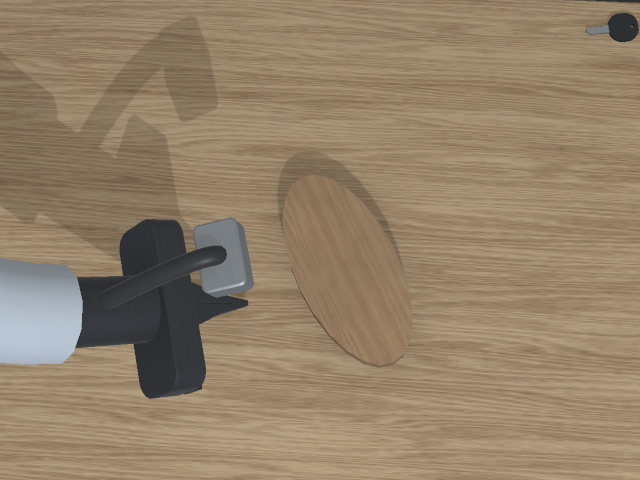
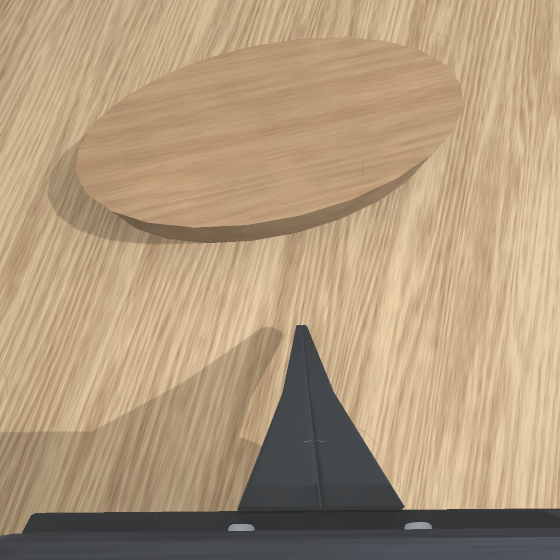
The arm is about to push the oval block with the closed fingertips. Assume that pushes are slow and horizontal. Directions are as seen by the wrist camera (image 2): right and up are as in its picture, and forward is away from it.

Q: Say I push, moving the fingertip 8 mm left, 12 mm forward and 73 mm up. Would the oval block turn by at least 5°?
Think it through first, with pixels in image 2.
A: The push goes from (301, 328) to (282, 169).
In image 2, it goes mostly up.
The center of mass is at (275, 142).
The push's line passes through the center of mass.
Pushing up, through the center of mass, slides it with almost no turn.
Answer: No
